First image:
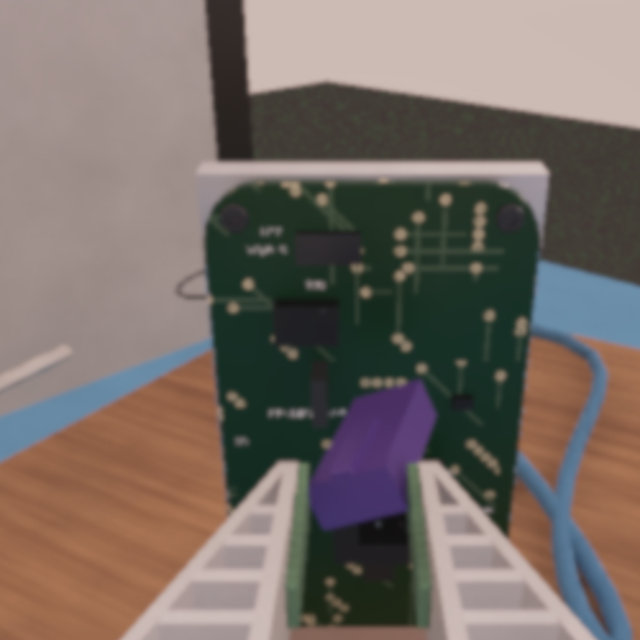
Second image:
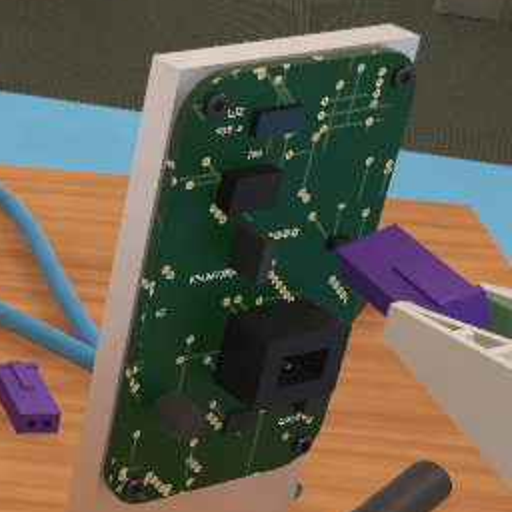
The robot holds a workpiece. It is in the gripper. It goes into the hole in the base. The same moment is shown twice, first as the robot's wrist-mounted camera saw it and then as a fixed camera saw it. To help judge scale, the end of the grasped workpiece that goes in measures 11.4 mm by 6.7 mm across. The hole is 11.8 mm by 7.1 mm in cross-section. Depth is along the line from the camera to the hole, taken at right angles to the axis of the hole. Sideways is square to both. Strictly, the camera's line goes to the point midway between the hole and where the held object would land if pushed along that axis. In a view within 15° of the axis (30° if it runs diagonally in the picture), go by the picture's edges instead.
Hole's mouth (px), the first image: [390, 528]
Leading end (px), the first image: [395, 406]
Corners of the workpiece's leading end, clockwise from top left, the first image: [355, 397], [420, 378], [436, 414], [372, 432]
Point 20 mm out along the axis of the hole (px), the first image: [394, 600]
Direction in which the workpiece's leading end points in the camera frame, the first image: [0.24, -0.52, 0.82]
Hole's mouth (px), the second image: [302, 368]
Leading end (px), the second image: [367, 250]
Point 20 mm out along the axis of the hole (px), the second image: [380, 419]
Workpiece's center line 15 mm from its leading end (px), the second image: [413, 289]
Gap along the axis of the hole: 0.7 cm
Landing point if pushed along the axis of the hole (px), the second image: [338, 234]
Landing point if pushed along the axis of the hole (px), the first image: [394, 386]
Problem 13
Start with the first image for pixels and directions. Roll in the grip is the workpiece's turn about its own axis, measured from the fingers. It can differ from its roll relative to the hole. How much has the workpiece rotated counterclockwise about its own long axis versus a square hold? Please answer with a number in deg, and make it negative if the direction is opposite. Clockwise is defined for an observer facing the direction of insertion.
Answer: 25
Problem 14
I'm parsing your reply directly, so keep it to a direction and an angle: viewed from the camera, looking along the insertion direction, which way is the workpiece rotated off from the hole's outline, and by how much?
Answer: counterclockwise 25°
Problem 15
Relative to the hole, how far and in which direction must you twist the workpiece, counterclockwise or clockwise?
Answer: Twist it 25° clockwise.
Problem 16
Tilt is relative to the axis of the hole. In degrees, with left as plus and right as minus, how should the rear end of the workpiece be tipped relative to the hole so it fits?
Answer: -14°
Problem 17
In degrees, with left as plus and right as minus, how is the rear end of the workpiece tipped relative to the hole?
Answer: +14°
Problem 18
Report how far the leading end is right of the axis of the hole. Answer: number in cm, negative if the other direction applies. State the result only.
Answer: 0.2
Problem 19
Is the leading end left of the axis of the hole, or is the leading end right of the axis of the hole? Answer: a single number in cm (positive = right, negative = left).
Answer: 0.2
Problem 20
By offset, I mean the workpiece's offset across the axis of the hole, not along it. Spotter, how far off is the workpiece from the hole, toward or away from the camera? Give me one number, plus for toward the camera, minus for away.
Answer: +29 mm
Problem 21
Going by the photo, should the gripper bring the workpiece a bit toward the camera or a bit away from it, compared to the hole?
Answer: A bit away from the camera, 29 mm.
